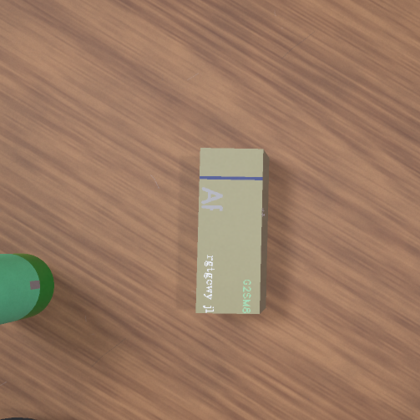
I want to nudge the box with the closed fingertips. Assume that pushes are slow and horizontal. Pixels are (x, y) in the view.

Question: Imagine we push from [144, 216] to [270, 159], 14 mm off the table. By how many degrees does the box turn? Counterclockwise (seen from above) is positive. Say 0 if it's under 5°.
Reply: -43
